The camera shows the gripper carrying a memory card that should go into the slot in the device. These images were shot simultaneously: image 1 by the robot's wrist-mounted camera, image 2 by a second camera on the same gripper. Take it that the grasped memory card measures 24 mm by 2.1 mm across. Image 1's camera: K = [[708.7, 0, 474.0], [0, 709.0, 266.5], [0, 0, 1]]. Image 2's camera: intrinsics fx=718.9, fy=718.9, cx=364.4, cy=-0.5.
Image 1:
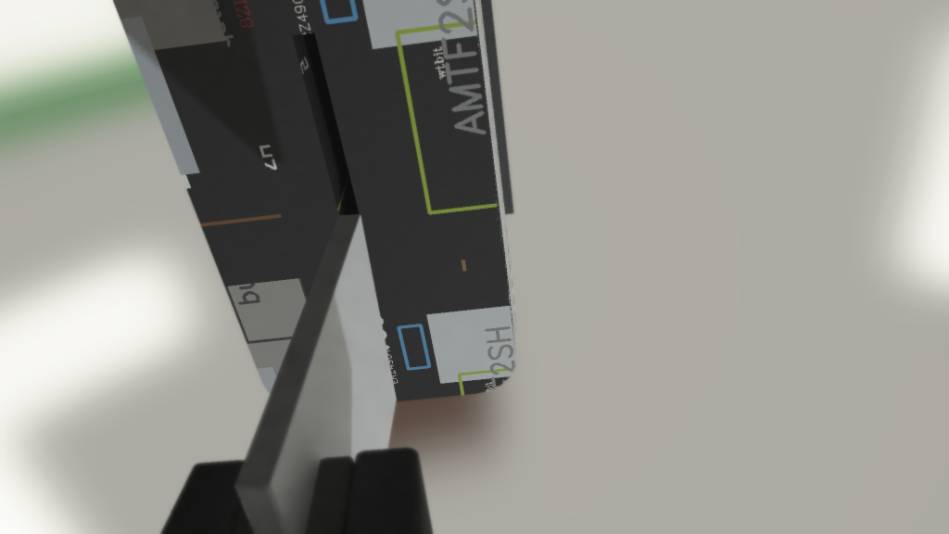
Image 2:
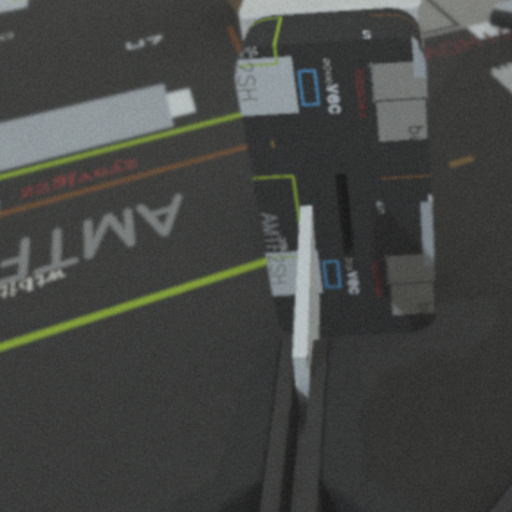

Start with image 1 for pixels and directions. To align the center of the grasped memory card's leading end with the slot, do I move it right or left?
left
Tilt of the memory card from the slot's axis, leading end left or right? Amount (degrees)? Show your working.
Leading end at [370, 314]
10 mm back along its center line: [353, 379]
If it were straight, that would be at [358, 379]
The difference has a component of 4.6 px left
At about 10.85 px/mm, that's 4.6 / 10.85 = 0.4 mm
Its tail end leans asin(0.4 / 10) = 2° that way, so its leading end points right
So: right, 2 deg
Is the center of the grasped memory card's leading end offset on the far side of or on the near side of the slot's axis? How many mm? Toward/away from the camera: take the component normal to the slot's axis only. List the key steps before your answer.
Image 1: leading end at [370, 314], slot at [328, 134]
Image 2: leading end at [310, 254], slot at [345, 216]
Let g be the gap along the axis, d the offset away from image 1's camera, and s the offset to the right in image 1
s ≈ 9.6 mm
In image 1 it looks 15.5 mm out along the axis: 0.43 g + 0.9 d - 0.11 s = 15.5
In image 2 it looks 7.1 mm out along the axis: 0.67 g - 0.7 d - 0.24 s = 7.1
Solving: g = 22.2 mm, d = 7.8 mm
So: far side, 7.8 mm
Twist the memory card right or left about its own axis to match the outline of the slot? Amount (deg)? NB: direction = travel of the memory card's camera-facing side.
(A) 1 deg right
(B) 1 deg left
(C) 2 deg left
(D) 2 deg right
C
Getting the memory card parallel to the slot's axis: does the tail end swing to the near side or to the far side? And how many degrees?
near side, 1 deg
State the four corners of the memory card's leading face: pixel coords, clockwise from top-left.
[339, 214], [360, 213], [396, 397], [378, 398]
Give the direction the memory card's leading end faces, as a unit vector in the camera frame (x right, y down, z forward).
[0.03, -0.55, 0.83]
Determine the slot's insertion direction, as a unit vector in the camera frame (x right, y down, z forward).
[-0.01, -0.55, 0.83]
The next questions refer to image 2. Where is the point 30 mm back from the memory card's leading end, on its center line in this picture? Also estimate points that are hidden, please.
[305, 398]
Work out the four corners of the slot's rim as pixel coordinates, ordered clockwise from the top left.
[334, 174], [346, 173], [355, 257], [344, 257]
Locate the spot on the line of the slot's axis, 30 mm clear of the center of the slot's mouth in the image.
[341, 327]
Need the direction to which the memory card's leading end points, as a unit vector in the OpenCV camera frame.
[-0.05, -0.42, 0.90]
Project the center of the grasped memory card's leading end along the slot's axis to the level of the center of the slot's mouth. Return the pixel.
[317, 178]
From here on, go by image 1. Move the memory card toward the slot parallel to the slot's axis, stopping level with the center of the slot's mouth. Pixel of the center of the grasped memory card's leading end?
[388, 209]
